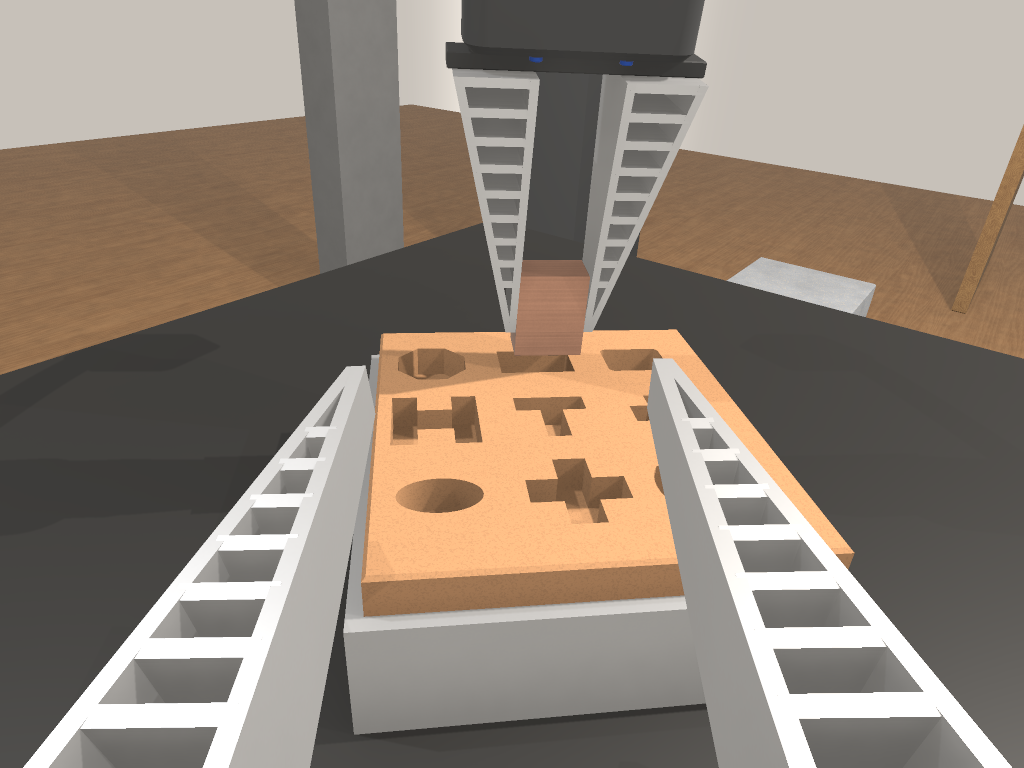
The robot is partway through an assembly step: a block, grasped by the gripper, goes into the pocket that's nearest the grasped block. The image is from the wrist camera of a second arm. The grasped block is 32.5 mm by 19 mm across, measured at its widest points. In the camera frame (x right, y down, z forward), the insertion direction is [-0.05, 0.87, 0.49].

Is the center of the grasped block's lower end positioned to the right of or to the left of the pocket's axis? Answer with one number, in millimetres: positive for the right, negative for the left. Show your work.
Leading end at (544, 345), pocket at (534, 361)
Gap along the axis ≈ 9.6 mm
Pushed straight in, it lands at (543, 362)
Its miss has a component of 8.6 px to the right
Scale that way ≈ 1.98 px/mm
Offset = 8.6 / 1.98 = 4.3 mm
=> +4.3

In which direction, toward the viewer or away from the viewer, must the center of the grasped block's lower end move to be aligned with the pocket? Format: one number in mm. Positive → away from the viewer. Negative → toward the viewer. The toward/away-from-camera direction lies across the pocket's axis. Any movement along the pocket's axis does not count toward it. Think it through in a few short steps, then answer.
Leading end at (544, 345), pocket at (534, 361)
Gap along the axis ≈ 9.6 mm
Pushed straight in, it lands at (543, 362)
Its miss has a component of 0.8 px toward the viewer
Scale that way ≈ 0.91 px/mm
Offset = 0.8 / 0.91 = 0.9 mm
=> +0.9

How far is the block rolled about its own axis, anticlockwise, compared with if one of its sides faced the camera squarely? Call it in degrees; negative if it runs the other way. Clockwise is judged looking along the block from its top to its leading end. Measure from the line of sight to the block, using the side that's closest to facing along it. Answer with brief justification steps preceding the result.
Across its leading end, its midline runs from (512, 346) to (576, 345)
Square to the camera, that would run from (512, 342) to (577, 348)
So it's rolled about 11° anticlockwise
=> +11

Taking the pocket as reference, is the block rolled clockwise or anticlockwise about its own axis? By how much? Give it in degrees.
clockwise, 1 degree

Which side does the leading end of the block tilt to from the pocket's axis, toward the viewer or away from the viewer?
away

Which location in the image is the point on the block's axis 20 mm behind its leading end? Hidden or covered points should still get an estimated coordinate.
(547, 309)

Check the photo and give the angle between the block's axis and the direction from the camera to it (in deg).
60 degrees

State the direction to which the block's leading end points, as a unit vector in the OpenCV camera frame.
[-0.05, 0.83, 0.55]
